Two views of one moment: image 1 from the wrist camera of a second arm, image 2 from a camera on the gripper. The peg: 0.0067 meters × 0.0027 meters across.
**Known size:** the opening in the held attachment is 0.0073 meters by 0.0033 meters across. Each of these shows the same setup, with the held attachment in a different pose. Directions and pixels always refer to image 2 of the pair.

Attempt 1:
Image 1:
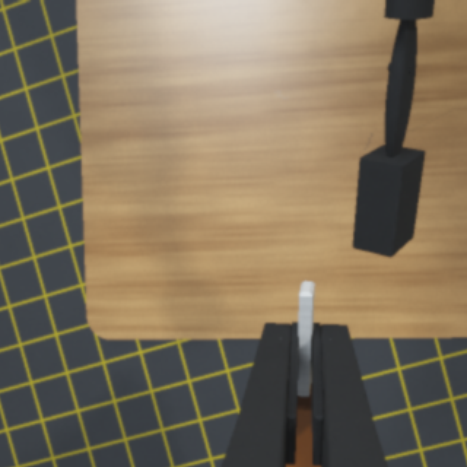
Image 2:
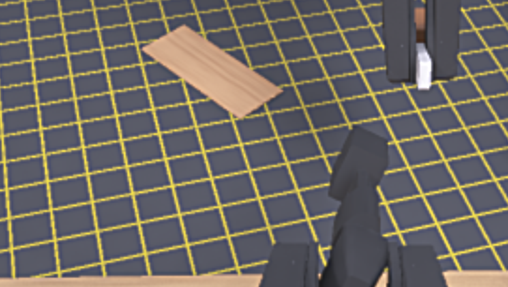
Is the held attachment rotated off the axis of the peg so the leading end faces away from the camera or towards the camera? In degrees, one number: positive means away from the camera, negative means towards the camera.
3
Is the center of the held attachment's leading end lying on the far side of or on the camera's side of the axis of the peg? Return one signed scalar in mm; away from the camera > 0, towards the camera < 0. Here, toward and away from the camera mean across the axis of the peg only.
16.8
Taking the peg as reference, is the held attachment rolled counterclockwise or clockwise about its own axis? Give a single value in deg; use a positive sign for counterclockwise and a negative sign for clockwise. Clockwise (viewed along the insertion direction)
-24
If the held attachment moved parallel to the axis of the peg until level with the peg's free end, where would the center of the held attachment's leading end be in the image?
[359, 151]

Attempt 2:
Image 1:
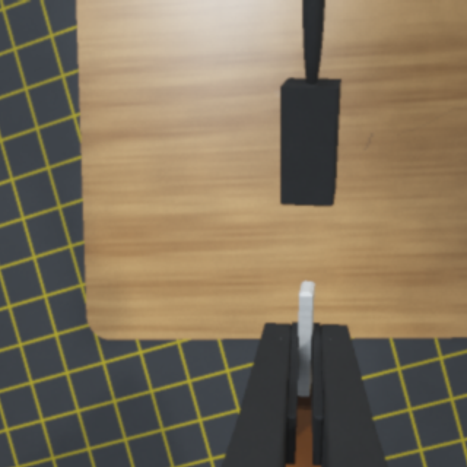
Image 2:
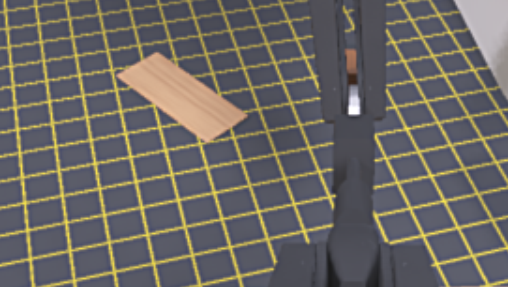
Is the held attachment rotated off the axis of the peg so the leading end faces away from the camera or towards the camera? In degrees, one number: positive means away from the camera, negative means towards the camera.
0
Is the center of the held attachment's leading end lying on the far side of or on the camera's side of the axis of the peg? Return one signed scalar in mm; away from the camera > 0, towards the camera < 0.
0.0
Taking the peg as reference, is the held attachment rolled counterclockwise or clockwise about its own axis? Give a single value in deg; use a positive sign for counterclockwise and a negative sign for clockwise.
0
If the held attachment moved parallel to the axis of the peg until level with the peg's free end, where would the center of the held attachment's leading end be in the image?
[353, 119]

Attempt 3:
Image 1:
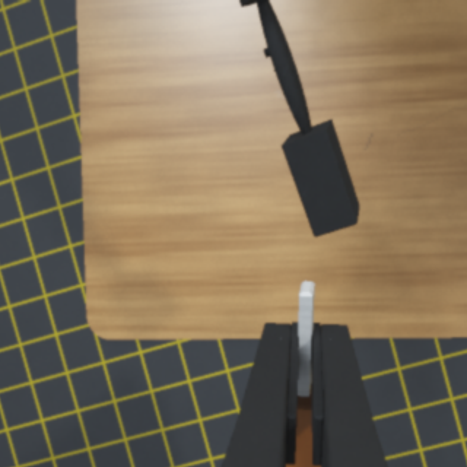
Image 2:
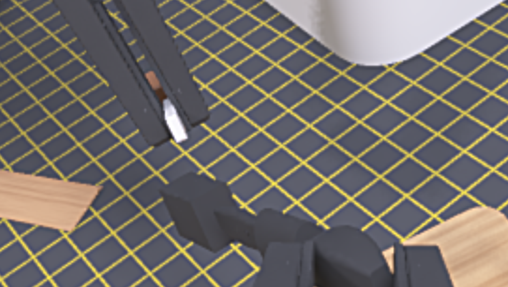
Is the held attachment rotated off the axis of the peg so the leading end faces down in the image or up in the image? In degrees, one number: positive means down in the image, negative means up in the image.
6
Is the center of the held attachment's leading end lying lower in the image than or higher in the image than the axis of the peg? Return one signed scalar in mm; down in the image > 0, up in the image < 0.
16.9
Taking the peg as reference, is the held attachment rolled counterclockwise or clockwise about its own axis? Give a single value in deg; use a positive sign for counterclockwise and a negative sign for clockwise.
-2
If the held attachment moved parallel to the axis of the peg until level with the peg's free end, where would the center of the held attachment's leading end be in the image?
[184, 193]

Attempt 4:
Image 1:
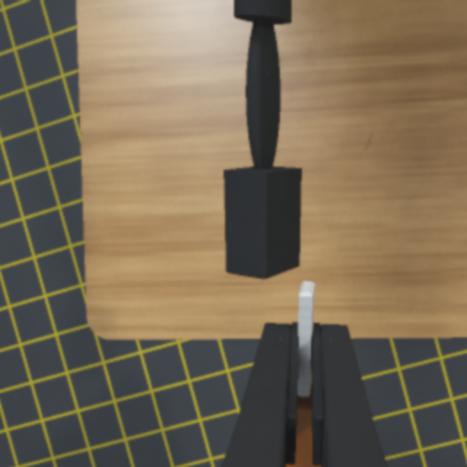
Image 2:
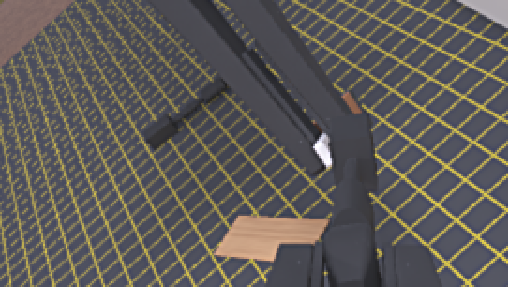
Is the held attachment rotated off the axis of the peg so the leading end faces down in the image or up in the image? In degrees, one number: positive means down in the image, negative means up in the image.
-7
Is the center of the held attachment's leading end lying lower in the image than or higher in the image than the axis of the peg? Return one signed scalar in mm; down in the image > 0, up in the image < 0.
-4.7
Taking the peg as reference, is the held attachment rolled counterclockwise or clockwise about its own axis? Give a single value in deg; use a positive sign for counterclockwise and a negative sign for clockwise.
-26
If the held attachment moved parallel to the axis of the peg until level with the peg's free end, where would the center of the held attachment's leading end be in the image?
[354, 138]

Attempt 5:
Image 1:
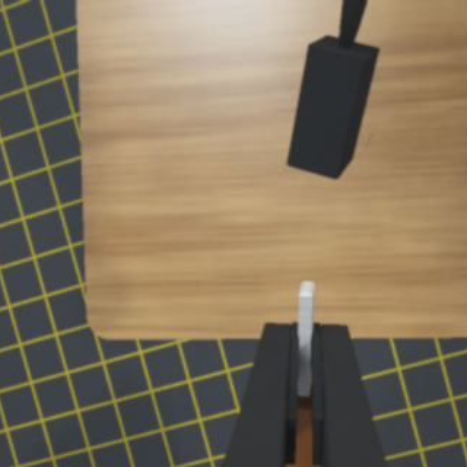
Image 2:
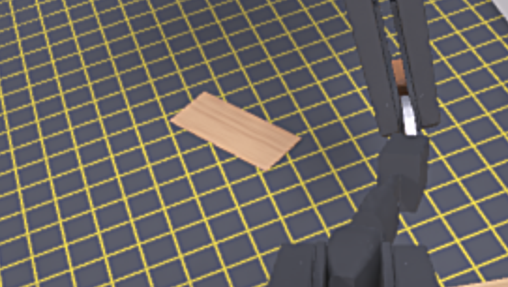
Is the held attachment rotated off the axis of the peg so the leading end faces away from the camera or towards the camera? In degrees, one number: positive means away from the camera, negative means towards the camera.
6
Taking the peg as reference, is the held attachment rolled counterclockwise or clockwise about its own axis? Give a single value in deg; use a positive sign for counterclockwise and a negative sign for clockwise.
-10
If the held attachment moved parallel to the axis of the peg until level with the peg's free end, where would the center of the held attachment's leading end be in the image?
[403, 131]
